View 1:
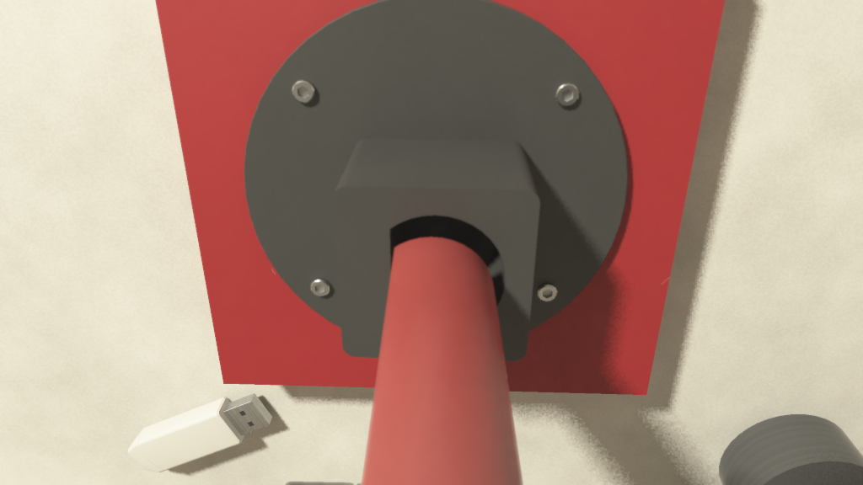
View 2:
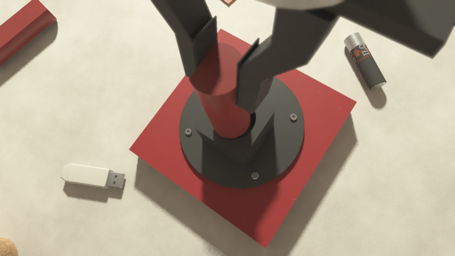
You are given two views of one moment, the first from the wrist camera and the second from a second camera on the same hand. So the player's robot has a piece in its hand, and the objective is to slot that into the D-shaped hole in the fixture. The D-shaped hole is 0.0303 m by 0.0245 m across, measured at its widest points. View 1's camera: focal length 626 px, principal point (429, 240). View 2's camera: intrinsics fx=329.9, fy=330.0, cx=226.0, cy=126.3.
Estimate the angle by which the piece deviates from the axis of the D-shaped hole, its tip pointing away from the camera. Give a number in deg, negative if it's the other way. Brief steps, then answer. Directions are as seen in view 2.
If it were straight, the piece would be seen about 20° from end-on
It's seen about 18° from end-on
Its back end leans 20 - 18 = 2° nearer to the camera, so its tip points further from the camera
Answer: 2
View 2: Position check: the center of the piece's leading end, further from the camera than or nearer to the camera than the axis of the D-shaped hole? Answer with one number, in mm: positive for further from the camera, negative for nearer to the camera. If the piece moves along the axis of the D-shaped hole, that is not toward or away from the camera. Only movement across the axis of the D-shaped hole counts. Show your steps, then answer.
View 2: tip at (230, 119), D-shaped hole at (233, 117)
View 1: tip at (431, 292), D-shaped hole at (434, 279)
Let g be the gap along the axis, d the offset away from view 2's camera, and s the offset to the right in view 2
s ≈ -2.2 mm
In view 2 it looks -0.5 mm out along the axis: 0.34 g + 0.94 d + 0.01 s = -0.5
In view 1 it looks 2.8 mm out along the axis: 0.5 g - 0.53 d - 0.69 s = 2.8
Solving: g = 1.5 mm, d = -1.0 mm
Answer: -1.0
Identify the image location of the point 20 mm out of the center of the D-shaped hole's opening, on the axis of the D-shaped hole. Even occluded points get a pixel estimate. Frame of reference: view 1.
(431, 333)
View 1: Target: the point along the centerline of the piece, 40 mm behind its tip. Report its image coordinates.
(428, 425)
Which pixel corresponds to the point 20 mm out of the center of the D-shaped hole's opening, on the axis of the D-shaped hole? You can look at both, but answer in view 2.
(230, 107)
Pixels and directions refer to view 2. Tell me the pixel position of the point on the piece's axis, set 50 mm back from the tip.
(222, 91)
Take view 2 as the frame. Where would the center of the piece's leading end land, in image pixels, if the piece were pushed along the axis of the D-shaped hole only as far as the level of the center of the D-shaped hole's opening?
(231, 119)
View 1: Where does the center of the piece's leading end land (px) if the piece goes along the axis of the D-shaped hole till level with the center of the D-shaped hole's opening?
(431, 289)
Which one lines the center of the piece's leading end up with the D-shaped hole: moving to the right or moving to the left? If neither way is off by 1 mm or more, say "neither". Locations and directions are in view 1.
neither
